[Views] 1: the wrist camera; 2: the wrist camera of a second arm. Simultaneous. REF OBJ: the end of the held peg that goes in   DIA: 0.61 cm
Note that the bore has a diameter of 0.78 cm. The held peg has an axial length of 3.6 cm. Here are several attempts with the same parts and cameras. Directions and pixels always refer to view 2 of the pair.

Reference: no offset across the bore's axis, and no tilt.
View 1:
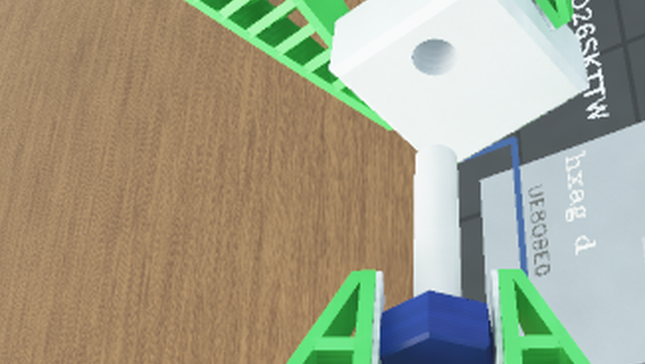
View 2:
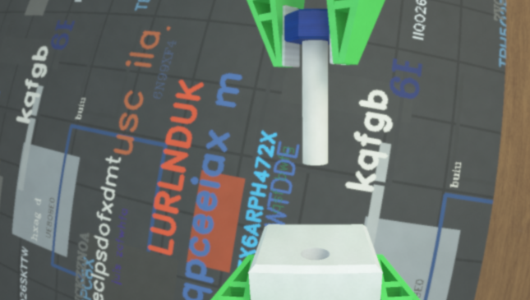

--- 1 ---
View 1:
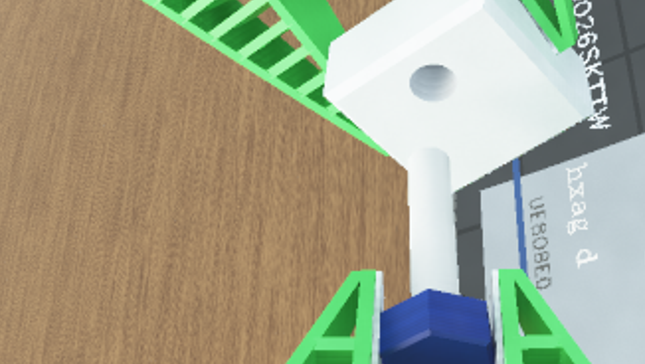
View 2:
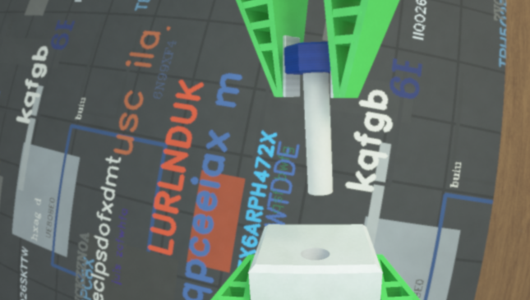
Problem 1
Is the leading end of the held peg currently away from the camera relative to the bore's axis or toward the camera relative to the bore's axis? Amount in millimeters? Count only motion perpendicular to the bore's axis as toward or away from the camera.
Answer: 0 mm

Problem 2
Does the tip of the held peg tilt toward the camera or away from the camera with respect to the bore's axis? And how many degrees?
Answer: 0°
